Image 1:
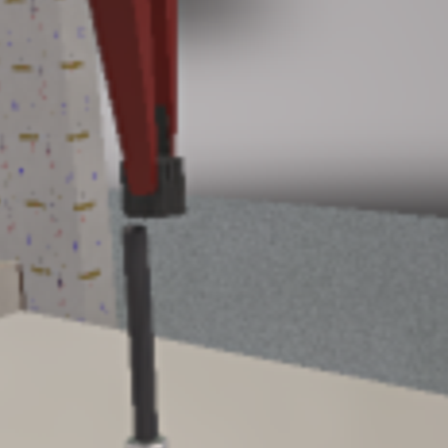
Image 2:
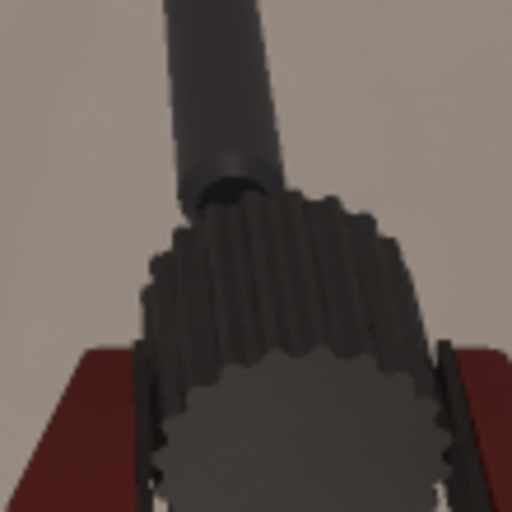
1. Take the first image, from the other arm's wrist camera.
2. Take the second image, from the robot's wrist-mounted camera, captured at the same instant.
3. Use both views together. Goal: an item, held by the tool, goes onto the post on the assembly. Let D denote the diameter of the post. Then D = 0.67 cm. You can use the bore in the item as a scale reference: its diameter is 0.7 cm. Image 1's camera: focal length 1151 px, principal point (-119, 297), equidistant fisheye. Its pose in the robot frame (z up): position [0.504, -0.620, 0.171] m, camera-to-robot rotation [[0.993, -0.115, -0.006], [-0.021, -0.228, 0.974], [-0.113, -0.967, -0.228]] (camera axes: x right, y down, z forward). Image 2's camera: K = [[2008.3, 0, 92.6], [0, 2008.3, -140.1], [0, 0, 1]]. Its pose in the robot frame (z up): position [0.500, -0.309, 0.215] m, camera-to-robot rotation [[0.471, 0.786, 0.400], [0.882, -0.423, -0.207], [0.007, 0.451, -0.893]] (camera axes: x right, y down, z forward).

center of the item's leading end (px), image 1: (154, 213)
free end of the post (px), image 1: (133, 224)
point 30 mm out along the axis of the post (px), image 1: (124, 108)
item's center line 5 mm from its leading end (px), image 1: (153, 194)
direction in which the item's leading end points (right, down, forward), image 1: [0.11, 0.97, 0.22]
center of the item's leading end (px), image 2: (276, 299)
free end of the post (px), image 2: (233, 206)
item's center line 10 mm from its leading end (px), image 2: (294, 414)
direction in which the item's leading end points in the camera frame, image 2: [-0.02, -0.45, 0.89]
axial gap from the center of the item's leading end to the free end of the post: 2.4 mm
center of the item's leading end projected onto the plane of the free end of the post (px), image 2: (272, 274)
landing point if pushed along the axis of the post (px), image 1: (155, 222)
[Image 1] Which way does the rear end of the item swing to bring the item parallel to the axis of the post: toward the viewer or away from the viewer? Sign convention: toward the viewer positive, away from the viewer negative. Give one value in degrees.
1
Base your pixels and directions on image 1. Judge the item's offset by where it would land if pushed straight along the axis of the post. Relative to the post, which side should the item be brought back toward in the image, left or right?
Left
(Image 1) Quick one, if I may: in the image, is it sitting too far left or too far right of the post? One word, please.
right
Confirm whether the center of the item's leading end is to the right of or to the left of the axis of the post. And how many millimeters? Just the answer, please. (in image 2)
right, 1.8 mm
